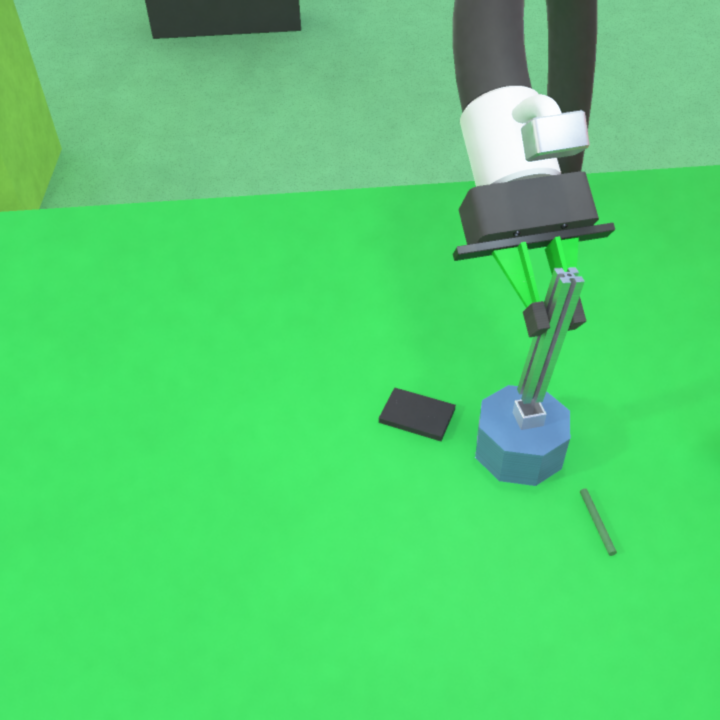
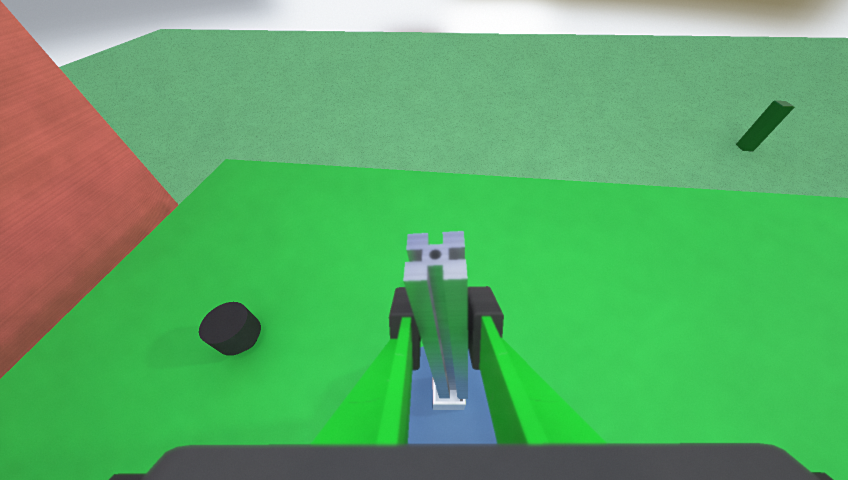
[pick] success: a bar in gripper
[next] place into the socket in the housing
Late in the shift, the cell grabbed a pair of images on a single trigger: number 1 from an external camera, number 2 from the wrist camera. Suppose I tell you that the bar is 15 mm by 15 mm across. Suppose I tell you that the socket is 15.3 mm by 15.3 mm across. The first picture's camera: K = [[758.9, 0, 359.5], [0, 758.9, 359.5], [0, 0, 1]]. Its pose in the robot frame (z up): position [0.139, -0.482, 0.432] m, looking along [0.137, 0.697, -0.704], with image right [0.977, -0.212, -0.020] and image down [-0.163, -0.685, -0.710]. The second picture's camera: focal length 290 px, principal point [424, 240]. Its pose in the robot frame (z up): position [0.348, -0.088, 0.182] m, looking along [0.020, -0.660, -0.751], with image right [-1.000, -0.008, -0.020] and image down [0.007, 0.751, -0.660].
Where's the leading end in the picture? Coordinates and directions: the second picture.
[453, 383]
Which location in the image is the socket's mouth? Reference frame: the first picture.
[530, 407]
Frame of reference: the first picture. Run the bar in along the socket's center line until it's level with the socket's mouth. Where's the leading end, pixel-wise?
[527, 406]
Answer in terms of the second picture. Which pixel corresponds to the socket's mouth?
[448, 386]
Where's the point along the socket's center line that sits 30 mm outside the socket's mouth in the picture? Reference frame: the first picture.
[536, 379]
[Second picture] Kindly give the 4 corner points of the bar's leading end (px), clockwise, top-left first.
[439, 368], [466, 368], [468, 398], [439, 398]
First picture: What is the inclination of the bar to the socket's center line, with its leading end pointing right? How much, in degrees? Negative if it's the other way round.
-5
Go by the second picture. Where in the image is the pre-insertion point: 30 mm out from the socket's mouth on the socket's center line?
[451, 369]
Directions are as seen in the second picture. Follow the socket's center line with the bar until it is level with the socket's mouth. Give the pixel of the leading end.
[452, 389]
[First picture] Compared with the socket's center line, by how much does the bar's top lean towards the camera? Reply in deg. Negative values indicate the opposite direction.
-3
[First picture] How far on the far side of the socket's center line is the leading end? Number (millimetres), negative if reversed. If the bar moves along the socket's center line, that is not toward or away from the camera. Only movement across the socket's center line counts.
0.3
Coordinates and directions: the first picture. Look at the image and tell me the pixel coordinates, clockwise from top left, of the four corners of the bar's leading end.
[516, 389], [535, 387], [542, 402], [523, 403]
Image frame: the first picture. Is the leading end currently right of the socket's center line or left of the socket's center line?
Left
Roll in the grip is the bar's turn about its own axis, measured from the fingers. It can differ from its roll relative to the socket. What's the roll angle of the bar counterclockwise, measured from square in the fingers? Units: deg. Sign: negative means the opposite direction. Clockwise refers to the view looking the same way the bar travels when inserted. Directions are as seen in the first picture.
-2
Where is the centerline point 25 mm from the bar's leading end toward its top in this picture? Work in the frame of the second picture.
[451, 368]
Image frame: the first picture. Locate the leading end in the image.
[529, 395]
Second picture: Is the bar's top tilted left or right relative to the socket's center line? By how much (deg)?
5° left
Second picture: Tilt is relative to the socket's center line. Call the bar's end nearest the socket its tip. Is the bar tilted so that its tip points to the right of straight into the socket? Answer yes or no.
yes
